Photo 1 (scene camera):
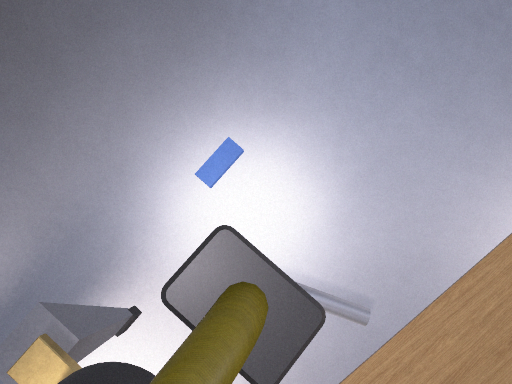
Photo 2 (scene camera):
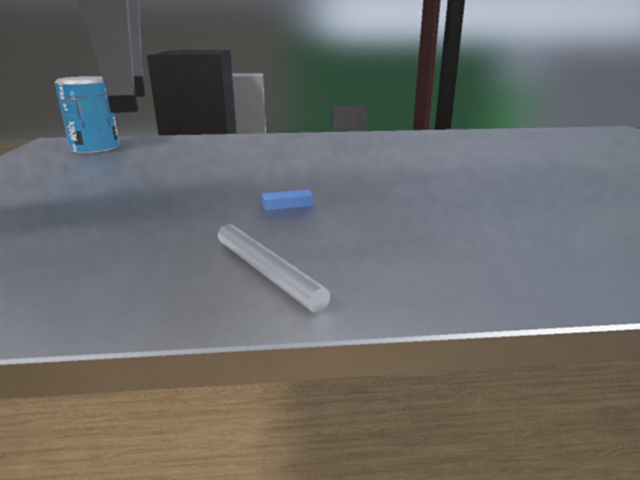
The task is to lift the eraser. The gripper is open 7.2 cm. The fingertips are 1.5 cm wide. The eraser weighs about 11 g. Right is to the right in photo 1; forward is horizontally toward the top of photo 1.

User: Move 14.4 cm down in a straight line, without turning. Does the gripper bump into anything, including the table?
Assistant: Yes.
